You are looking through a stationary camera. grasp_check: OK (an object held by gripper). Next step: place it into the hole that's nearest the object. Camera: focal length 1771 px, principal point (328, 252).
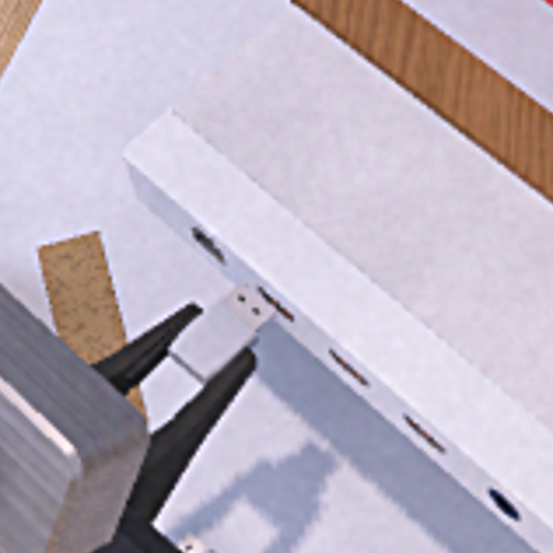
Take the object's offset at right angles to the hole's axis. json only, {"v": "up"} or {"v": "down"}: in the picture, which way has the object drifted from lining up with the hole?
{"v": "up"}
